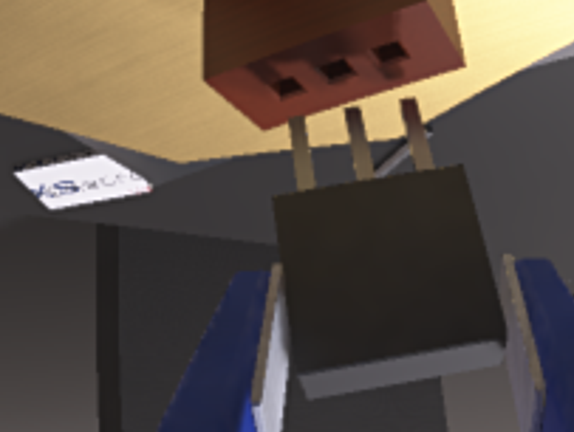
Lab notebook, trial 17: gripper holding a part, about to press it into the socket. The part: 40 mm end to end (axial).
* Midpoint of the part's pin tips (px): (352, 111)
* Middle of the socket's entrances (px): (336, 71)
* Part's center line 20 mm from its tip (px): (375, 229)
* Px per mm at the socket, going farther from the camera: 4.0
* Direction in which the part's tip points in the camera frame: [-0.19, -0.90, 0.39]
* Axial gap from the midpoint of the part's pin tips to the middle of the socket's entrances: 4.2 mm
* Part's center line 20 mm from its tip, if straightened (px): (366, 239)
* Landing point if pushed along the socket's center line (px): (349, 87)

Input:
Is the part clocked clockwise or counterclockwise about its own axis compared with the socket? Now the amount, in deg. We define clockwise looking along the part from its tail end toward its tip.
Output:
21 degrees clockwise

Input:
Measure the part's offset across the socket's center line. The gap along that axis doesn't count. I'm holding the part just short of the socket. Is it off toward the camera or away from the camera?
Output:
It's off away from the camera.

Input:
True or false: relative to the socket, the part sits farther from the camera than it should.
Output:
True

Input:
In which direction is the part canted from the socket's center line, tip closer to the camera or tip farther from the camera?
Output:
Farther

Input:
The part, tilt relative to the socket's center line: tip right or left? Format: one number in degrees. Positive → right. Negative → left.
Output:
-4

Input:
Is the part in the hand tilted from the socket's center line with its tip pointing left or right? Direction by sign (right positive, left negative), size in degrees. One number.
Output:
-4
